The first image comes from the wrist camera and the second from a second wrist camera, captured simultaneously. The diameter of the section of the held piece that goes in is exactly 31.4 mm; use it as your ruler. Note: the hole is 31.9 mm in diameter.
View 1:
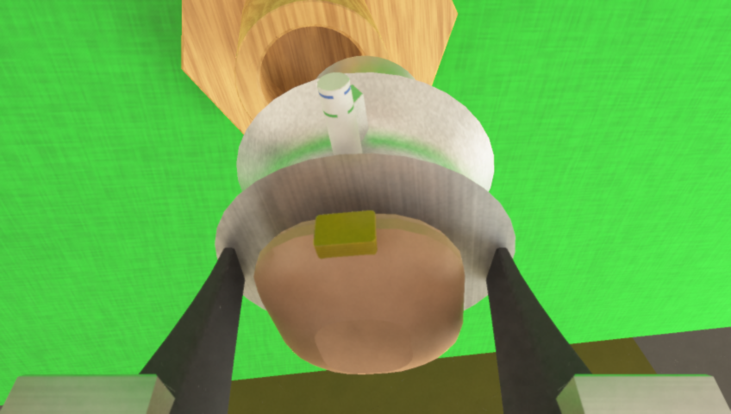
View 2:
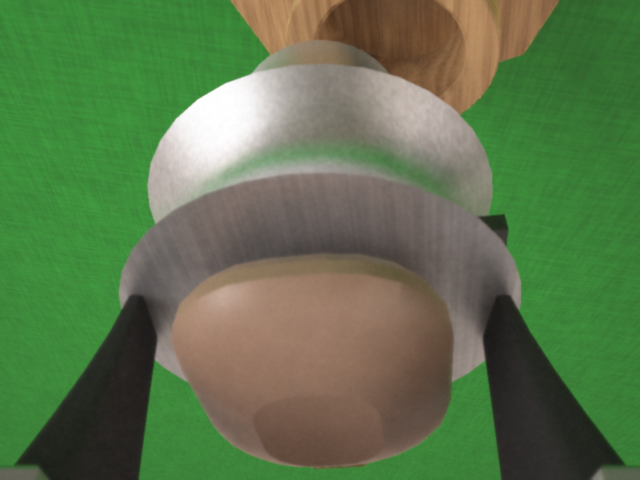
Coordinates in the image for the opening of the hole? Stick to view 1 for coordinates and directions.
[314, 81]

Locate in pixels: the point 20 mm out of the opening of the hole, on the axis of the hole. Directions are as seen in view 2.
[380, 122]

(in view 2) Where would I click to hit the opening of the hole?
[389, 57]

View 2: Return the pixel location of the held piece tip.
[320, 106]

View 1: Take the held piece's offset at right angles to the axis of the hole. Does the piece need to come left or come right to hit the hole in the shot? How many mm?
Left, 12.5 mm

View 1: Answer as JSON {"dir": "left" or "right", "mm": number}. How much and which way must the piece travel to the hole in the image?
{"dir": "left", "mm": 12.5}

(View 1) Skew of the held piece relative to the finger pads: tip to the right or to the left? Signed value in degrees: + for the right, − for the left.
0

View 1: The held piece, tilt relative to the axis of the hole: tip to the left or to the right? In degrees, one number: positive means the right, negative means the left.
10

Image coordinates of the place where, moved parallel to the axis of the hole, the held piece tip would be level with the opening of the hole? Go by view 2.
[331, 52]

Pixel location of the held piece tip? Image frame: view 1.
[365, 105]

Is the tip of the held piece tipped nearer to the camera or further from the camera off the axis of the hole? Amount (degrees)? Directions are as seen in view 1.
Nearer, 6°

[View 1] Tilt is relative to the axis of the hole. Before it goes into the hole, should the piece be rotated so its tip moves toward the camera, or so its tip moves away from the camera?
It should be rotated so its tip moves away from the camera.

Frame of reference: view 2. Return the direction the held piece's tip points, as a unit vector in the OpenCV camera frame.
[0.00, -0.74, 0.67]

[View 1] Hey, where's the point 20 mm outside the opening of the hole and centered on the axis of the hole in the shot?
[319, 115]

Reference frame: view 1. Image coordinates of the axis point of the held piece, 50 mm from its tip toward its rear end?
[365, 254]

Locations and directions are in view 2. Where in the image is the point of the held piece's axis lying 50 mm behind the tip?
[320, 306]

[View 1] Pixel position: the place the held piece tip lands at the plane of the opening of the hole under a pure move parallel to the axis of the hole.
[357, 77]
